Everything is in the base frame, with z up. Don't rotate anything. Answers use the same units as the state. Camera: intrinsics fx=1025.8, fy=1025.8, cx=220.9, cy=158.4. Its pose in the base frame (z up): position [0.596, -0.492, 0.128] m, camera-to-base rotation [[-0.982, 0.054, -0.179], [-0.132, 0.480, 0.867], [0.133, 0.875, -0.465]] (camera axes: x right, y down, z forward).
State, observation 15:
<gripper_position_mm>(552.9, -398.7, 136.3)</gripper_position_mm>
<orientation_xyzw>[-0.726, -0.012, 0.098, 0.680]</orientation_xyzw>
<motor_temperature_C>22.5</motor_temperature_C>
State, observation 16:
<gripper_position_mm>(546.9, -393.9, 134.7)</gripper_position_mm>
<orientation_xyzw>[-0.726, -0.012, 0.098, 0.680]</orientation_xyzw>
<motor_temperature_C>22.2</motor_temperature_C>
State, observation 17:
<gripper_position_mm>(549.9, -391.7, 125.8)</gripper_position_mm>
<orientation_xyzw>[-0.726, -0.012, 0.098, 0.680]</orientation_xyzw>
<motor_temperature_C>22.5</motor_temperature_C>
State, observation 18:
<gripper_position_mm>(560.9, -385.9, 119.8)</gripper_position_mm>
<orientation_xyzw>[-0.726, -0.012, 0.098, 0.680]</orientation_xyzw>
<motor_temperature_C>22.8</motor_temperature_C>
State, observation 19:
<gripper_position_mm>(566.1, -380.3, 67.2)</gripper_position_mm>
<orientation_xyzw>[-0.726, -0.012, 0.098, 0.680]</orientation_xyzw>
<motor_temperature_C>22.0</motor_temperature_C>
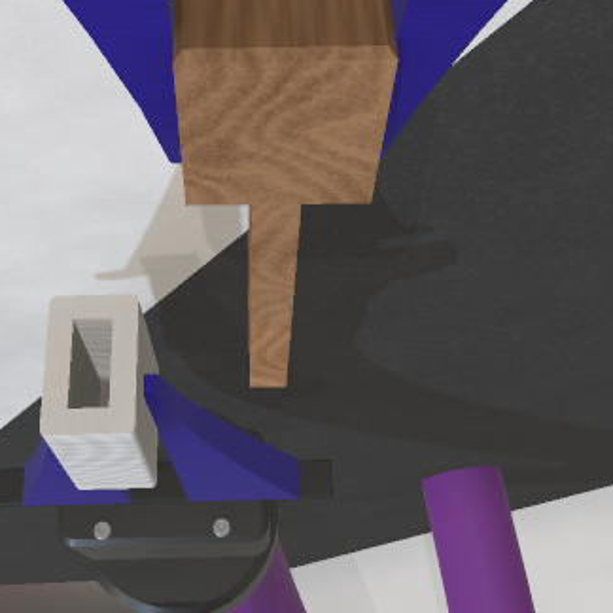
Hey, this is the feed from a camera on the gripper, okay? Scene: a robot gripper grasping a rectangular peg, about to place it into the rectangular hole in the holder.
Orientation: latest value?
[-0.726, -0.012, 0.098, 0.680]

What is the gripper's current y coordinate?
-380.3 mm

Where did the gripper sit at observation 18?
(560.9, -385.9, 119.8)

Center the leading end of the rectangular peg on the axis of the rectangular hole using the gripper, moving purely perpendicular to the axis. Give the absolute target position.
(596.8, -374.8, 65.1)
